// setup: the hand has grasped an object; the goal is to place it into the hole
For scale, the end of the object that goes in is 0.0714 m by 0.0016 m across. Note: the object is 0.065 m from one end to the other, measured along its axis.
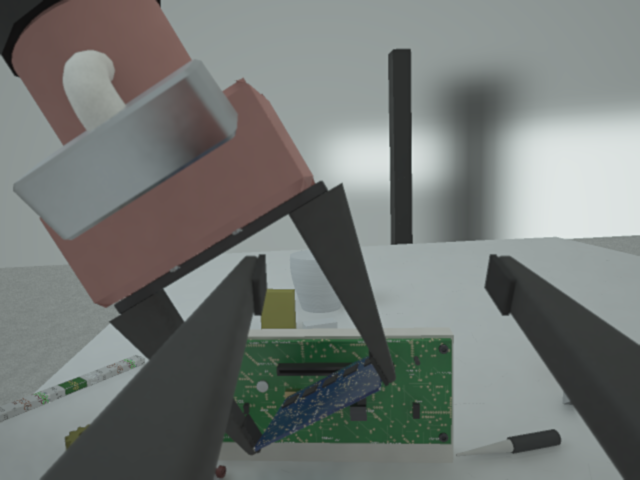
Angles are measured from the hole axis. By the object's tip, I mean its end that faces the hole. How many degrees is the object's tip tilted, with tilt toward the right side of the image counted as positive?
7°
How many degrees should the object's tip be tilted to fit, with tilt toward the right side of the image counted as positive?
-7°
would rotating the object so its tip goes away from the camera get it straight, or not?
no
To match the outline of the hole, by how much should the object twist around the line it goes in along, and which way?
Clockwise, 29°.
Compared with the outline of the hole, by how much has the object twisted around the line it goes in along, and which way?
Anticlockwise, 29°.
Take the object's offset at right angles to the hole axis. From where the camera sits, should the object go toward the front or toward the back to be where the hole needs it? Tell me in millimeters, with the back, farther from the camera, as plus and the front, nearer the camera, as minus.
+2.5 mm
